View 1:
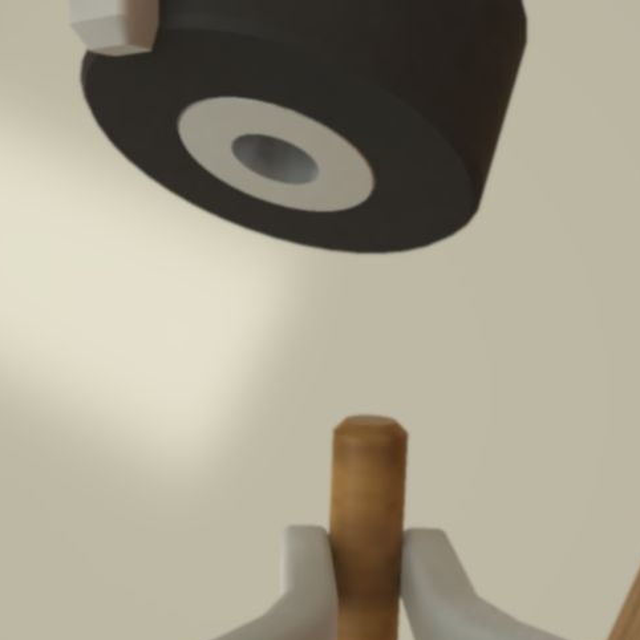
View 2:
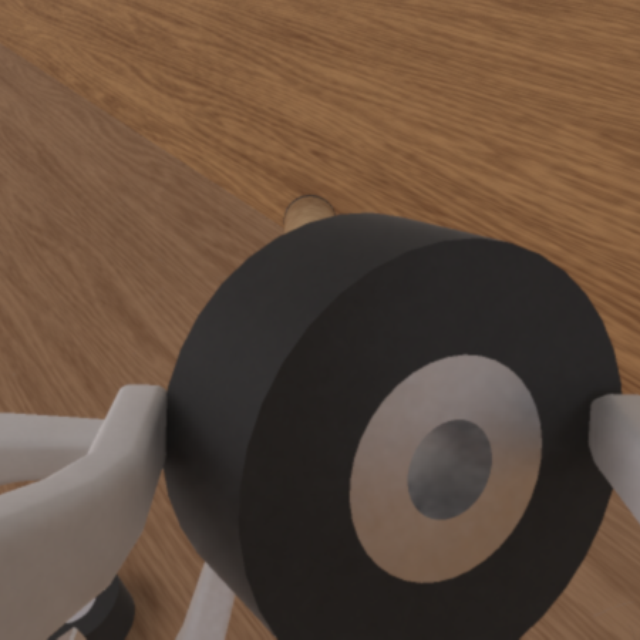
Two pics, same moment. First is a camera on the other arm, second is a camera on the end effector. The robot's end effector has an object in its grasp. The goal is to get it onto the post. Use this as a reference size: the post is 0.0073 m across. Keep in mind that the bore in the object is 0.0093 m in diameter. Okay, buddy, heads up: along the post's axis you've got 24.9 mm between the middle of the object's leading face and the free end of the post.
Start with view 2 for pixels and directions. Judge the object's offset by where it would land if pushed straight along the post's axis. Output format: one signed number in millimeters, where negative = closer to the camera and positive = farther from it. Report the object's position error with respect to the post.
-12
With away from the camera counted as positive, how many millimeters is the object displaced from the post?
-12 mm
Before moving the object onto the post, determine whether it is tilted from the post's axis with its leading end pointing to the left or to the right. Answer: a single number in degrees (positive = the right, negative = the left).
-28
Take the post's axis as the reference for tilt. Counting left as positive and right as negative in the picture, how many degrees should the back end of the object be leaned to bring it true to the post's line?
28°
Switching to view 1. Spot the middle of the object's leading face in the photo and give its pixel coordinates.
(274, 160)
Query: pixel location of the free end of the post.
(370, 420)
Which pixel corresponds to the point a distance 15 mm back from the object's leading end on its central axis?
(318, 34)
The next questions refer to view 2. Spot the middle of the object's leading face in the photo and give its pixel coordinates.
(346, 409)
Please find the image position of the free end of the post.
(334, 435)
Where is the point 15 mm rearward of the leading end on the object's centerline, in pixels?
(431, 459)
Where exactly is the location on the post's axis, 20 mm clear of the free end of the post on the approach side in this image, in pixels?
(341, 502)
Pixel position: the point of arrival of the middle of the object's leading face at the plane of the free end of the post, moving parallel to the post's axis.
(335, 342)
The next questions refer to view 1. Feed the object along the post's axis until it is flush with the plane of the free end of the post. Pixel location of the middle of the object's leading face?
(269, 402)
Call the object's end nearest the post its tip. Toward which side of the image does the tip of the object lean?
Left
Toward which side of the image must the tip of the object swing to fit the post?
Right
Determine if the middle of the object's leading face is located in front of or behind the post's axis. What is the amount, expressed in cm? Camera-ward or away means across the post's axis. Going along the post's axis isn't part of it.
behind, 0.7 cm
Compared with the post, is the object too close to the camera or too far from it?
Too far
